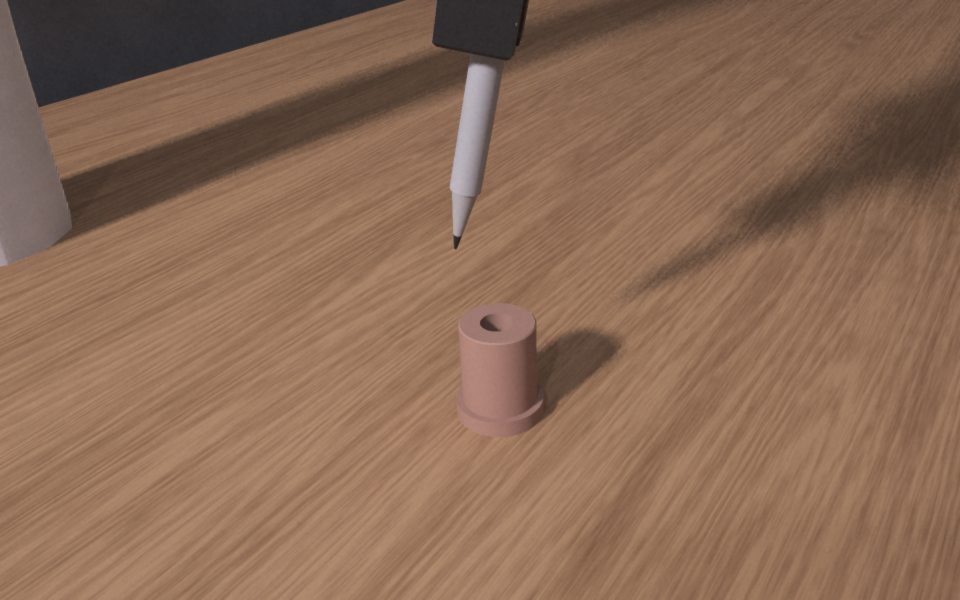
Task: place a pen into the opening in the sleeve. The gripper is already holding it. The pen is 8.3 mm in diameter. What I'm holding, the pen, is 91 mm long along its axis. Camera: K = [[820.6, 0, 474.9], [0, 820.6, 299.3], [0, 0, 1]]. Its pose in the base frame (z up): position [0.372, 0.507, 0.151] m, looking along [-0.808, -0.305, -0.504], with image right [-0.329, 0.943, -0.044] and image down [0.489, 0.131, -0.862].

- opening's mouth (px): [497, 322]
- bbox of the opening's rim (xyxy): [479, 313, 514, 331]
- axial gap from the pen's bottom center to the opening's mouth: 0.022 m
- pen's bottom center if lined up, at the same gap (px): [494, 252]
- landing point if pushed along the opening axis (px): [459, 318]
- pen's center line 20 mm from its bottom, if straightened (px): [451, 179]
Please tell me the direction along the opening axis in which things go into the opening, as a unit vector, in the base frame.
[0.00, 0.00, -1.00]
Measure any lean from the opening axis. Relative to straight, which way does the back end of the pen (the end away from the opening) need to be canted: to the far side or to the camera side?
Far side
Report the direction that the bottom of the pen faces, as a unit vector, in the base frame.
[0.03, -0.20, -0.98]
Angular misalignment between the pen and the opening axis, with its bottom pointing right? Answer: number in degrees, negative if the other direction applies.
-12
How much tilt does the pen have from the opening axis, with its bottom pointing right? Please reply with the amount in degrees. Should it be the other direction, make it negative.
-12
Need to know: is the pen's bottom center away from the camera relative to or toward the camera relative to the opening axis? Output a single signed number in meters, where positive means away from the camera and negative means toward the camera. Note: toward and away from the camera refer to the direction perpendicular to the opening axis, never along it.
0.003
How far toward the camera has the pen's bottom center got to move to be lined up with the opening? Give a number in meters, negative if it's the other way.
0.003
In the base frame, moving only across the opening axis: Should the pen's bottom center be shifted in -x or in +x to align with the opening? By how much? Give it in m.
0.001 m -x
